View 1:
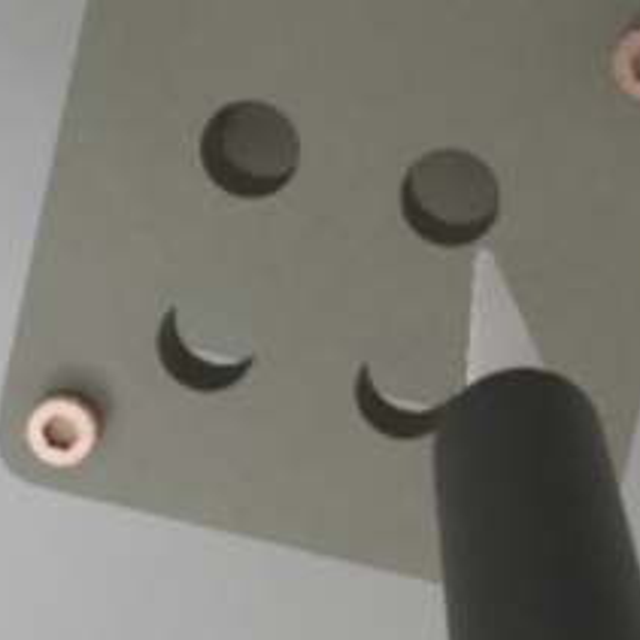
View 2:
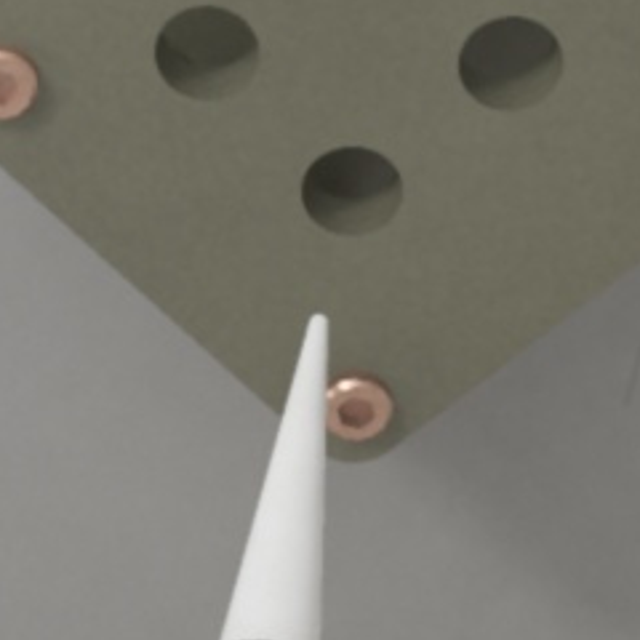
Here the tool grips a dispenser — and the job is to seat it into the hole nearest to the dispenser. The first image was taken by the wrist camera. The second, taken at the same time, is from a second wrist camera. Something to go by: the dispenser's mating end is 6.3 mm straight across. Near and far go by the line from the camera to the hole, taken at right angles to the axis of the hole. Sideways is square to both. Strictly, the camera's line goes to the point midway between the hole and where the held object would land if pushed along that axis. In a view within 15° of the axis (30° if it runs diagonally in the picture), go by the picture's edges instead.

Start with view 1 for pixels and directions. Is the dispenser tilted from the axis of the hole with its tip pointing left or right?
Left
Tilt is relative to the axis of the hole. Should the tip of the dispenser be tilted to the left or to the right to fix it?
The tip should be tilted to the right.
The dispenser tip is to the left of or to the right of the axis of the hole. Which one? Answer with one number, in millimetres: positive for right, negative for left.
3.9
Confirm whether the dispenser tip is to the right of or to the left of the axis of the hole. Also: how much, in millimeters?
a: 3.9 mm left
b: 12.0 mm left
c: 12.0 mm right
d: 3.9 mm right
d
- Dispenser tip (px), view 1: [484, 257]
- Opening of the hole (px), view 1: [450, 197]
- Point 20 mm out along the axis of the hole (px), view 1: [410, 291]
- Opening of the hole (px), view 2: [352, 191]
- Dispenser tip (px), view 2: [319, 321]
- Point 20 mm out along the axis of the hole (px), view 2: [358, 344]
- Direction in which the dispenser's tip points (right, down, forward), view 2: [0.11, -0.50, 0.86]
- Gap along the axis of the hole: 12.5 mm
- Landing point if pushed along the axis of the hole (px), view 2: [318, 229]
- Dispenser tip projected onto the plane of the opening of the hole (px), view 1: [504, 202]
